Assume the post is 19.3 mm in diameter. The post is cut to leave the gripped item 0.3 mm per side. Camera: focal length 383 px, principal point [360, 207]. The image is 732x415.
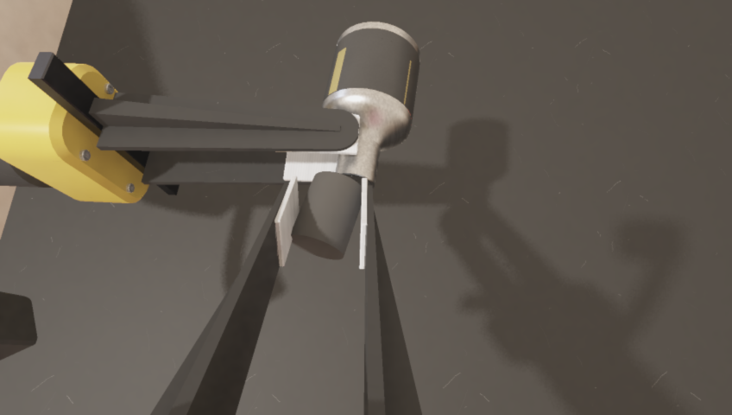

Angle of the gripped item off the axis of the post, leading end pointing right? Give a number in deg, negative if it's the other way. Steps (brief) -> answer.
Leading end at [339, 186]
30 mm back along its center line: [316, 245]
If it were straight, that would be at [326, 249]
The difference has a component of 10.3 px left
At about 2.35 px/mm, that's 10.3 / 2.35 = 4.4 mm
Its rear end leans asin(4.4 / 30) = 8° that way, so its leading end points right
Answer: 8

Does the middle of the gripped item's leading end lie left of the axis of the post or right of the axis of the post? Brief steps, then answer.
Leading end at [339, 186], post at [353, 183]
Gap along the axis ≈ 3.3 mm
Pushed straight on, it lands at [340, 179]
Its miss has a component of 13.6 px left
Scale that way ≈ 2.17 px/mm
Offset = 13.6 / 2.17 = 6.3 mm
Answer: left
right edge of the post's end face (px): [374, 187]
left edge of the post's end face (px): [333, 179]
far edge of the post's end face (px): [352, 191]
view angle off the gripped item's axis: 64°
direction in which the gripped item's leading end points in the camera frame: [0.30, -0.87, 0.40]
